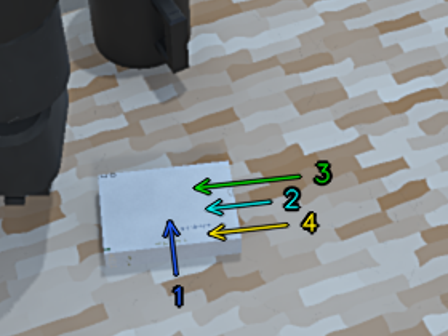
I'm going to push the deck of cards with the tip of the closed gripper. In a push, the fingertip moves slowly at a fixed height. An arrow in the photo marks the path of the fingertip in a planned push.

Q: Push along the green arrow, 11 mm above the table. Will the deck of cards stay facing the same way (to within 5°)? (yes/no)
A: no
